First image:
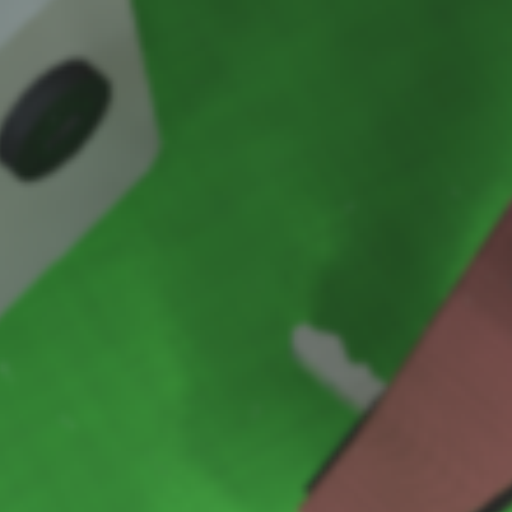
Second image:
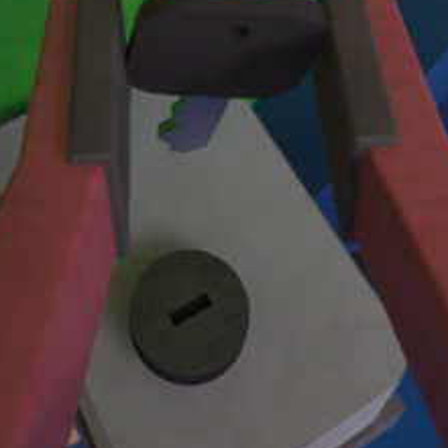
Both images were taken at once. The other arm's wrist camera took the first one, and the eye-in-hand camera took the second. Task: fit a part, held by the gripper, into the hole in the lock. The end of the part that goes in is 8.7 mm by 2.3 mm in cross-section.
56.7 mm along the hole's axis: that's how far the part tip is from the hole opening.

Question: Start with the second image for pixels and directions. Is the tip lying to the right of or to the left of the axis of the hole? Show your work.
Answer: Tip at (178, 145), hole at (190, 309)
Gap along the axis ≈ 56.7 mm
Pushed straight in, it lands at (164, 278)
Its miss has a component of 29.6 px left
Scale that way ≈ 4.76 px/mm
Offset = 29.6 / 4.76 = 6.2 mm
So: left

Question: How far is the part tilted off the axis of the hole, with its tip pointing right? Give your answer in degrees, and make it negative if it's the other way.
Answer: -8

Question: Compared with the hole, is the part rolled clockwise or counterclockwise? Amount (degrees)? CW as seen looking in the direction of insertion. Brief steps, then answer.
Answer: Across its tip, its midline runs from (170, 145) to (185, 145)
Matched to the hole, that would run from (171, 148) to (184, 142)
So it's rolled about 27° clockwise
So: 27° clockwise

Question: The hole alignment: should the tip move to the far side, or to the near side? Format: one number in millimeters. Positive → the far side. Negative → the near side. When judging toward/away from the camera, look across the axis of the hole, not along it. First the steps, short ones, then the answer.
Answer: The second image: tip at (178, 145), hole at (190, 309)
The first image: tip at (297, 331), hole at (64, 129)
Let g be the gap along the axis, d the offset away from the second image's camera, and s the offset to the right in the second image
s ≈ -6.2 mm
In the second image it looks 24.4 mm out along the axis: 0.35 g + 0.94 d + 0.04 s = 24.4
In the first image it looks 55.4 mm out along the axis: 0.92 g + 0.25 d - 0.3 s = 55.4
Solving: g = 56.8 mm, d = 5.1 mm
So: -5.1

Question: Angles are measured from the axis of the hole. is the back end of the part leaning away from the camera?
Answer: no
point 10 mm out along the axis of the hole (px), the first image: (102, 162)
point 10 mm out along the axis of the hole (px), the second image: (193, 290)
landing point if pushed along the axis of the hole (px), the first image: (77, 141)

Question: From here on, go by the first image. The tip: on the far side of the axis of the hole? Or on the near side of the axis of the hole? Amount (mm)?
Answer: 8.2 mm to the far side

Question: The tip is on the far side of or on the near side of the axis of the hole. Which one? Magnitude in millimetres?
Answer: 8.2 mm to the far side
